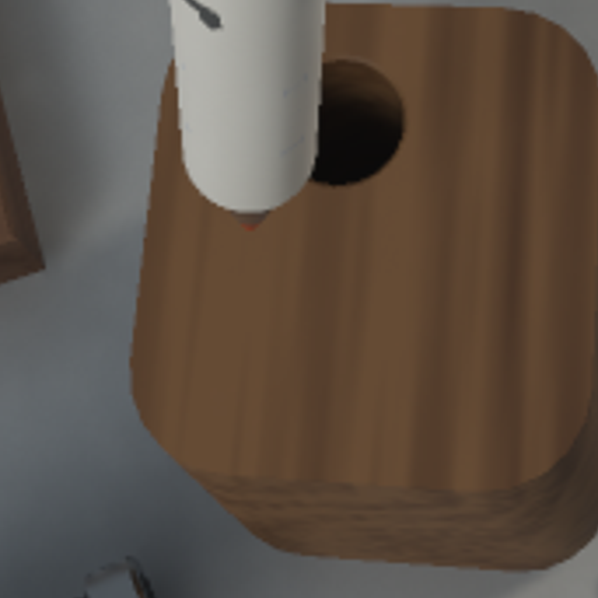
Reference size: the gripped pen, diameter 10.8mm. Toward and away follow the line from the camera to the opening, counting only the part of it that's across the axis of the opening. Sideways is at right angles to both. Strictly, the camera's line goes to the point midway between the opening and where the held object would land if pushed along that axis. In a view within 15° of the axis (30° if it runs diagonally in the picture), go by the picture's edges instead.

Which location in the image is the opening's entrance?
(338, 120)

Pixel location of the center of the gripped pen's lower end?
(250, 225)

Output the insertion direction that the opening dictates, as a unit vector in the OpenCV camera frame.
[0.18, 0.42, 0.89]

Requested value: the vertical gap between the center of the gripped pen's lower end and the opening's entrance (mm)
22.7

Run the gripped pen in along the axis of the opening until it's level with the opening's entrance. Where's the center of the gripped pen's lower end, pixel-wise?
(291, 291)

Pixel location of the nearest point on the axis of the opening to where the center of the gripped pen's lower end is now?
(303, 41)

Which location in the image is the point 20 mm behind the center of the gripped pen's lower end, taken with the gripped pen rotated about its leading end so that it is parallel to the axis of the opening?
(207, 156)

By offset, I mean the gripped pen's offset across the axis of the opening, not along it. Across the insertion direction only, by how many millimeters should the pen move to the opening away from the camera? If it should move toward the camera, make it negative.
+13.1 mm

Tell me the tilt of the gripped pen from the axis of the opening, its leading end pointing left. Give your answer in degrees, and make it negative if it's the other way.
9

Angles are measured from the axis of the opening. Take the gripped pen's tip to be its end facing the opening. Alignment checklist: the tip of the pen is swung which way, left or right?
left

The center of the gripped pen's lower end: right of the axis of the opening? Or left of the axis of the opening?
Left

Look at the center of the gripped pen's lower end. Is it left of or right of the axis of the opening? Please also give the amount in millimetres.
12.0 mm left
